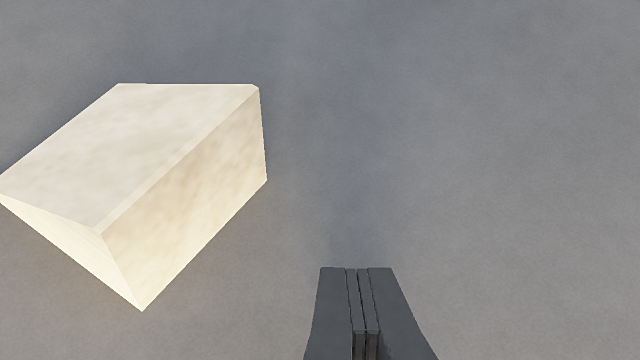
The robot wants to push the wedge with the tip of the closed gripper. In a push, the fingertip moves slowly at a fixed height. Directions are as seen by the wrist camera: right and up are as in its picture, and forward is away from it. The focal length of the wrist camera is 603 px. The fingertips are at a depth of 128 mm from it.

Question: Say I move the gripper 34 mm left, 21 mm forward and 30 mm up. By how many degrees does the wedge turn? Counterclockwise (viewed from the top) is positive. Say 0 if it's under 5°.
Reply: 17

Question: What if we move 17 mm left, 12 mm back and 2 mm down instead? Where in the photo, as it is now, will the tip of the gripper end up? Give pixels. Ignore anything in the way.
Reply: (270, 334)

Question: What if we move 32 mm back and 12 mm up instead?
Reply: (365, 282)

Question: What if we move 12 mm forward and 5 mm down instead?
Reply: (351, 322)
